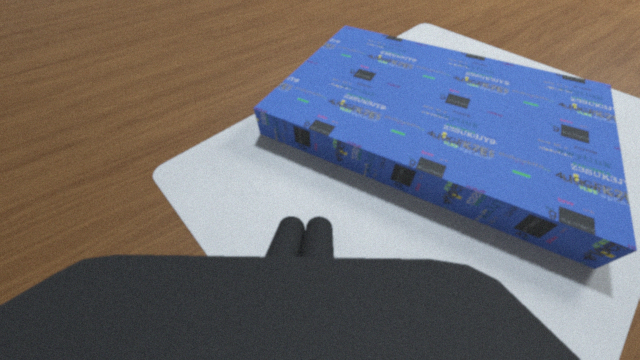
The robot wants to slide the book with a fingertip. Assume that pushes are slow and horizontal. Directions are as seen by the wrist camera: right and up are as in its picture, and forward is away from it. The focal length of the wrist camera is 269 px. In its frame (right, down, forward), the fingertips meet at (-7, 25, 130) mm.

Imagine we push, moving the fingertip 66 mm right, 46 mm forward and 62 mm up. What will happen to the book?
It slides along with almost no turn.

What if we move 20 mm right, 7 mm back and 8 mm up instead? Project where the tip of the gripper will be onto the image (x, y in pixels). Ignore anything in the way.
(347, 216)

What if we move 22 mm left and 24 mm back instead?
(246, 243)

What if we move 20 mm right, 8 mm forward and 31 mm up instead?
(345, 168)
